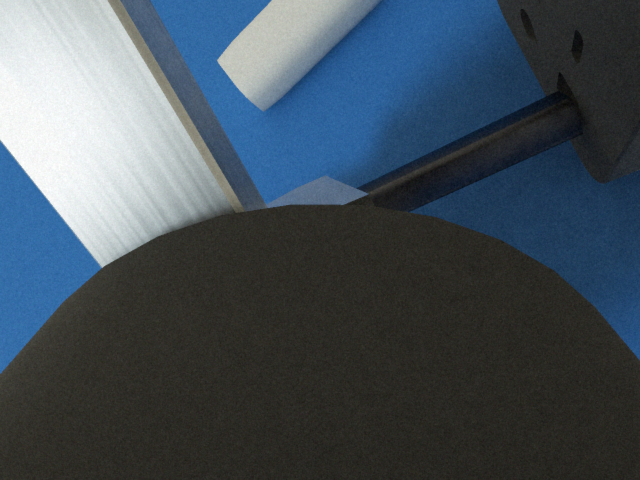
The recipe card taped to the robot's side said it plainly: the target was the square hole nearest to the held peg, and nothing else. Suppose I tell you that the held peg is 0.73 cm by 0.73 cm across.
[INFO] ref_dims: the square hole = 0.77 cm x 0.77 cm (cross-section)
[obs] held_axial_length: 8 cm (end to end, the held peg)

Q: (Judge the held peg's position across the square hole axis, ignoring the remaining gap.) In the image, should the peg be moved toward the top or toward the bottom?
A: Top

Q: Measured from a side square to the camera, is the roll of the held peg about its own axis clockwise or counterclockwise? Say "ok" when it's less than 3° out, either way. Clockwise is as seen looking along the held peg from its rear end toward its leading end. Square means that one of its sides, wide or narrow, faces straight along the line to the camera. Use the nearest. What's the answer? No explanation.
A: Clockwise

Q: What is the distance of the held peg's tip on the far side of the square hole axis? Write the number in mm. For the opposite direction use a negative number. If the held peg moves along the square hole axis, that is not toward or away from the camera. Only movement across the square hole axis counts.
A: -2.3

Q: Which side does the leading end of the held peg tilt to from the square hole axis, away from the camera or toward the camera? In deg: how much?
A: Away, 1°

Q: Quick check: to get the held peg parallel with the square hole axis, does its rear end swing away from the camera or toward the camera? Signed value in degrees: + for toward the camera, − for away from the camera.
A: -1
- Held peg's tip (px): (569, 112)
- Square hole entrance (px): (567, 96)
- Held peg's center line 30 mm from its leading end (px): (411, 186)
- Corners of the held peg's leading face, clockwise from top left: (556, 89), (572, 98), (584, 136), (567, 124)
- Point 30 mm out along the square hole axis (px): (411, 168)
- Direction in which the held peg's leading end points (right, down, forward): [0.87, -0.40, -0.29]
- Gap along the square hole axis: 1.1 mm
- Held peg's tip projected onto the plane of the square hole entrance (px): (576, 109)
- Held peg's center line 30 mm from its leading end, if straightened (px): (410, 184)
